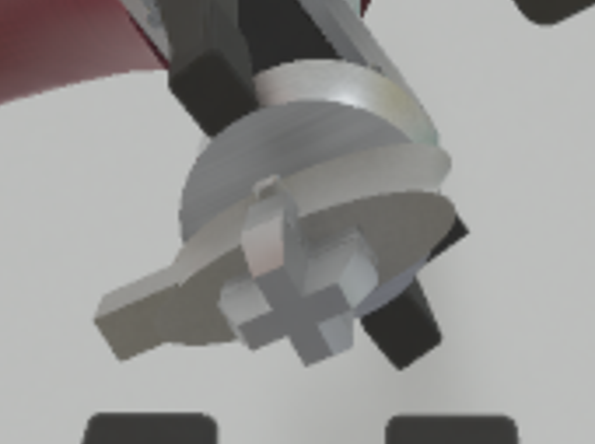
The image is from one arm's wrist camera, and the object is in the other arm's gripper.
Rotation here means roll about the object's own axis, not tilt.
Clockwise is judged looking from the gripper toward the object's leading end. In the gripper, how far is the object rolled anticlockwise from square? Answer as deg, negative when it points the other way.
9.8
